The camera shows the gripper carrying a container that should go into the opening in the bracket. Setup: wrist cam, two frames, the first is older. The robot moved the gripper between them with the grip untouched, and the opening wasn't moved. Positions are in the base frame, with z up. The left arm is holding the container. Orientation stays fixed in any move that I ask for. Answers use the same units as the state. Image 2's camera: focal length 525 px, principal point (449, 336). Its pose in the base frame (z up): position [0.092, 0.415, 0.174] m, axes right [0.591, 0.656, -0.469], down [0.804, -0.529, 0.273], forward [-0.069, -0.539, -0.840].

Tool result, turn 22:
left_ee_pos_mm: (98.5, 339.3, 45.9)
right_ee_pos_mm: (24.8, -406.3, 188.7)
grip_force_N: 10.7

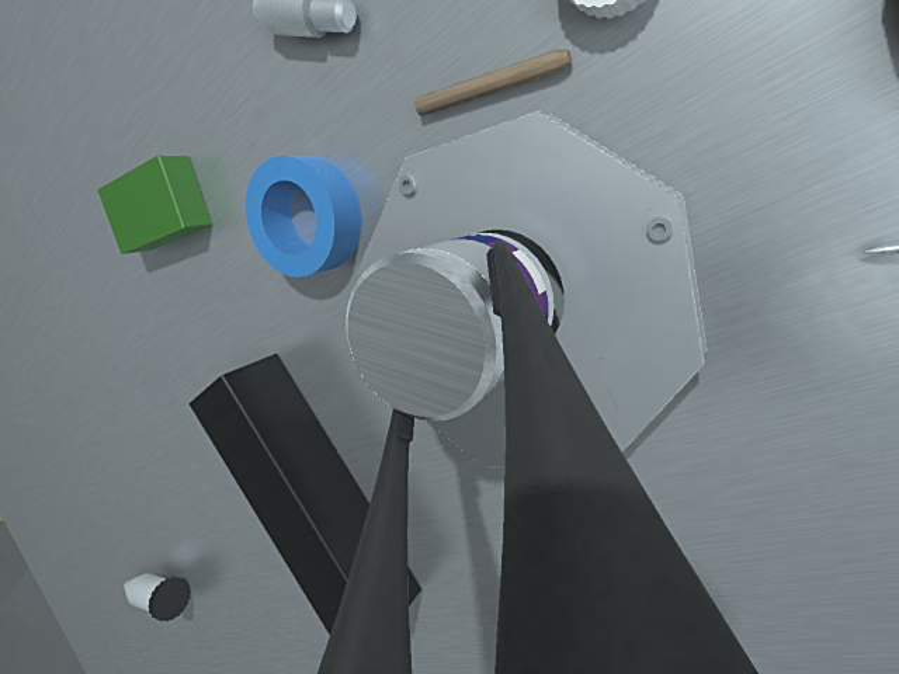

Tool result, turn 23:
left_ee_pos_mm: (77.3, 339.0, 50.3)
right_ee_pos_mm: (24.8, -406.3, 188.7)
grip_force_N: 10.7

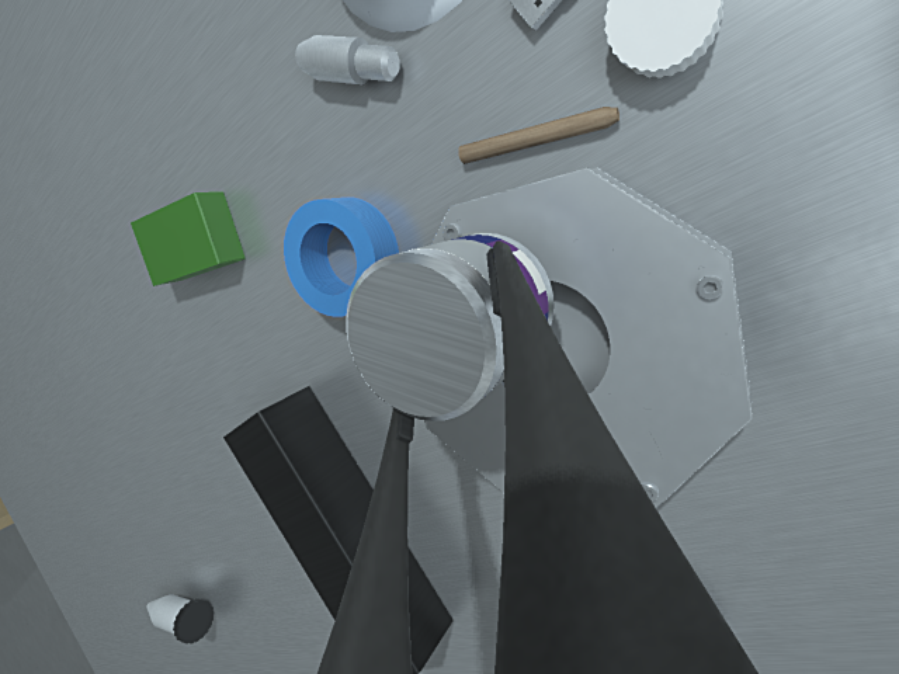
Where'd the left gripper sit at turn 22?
(98.5, 339.3, 45.9)

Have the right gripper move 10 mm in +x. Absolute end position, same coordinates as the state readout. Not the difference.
(34.8, -406.3, 188.7)

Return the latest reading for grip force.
10.7 N
